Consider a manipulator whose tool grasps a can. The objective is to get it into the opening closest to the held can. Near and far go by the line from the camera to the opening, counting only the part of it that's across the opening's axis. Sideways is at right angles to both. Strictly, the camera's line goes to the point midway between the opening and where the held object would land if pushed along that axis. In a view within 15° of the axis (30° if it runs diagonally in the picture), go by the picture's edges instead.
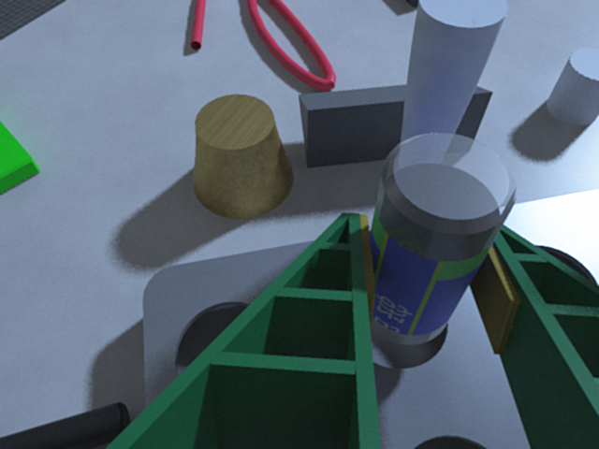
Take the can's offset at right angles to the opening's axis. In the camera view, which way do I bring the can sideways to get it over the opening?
To the left
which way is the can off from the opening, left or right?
right
